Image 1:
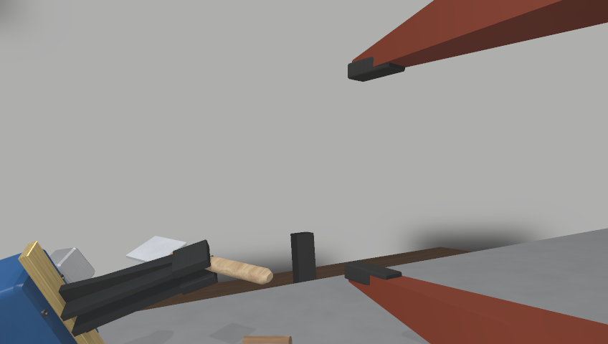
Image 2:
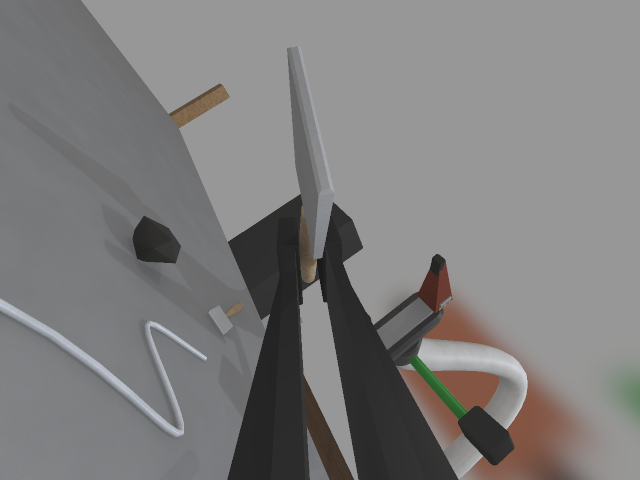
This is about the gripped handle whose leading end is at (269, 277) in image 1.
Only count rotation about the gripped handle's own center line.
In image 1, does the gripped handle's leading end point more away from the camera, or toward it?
Toward

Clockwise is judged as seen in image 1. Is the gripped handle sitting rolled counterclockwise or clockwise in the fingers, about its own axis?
Clockwise

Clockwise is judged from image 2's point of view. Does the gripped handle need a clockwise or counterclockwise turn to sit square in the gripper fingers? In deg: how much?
Clockwise, 5.7°
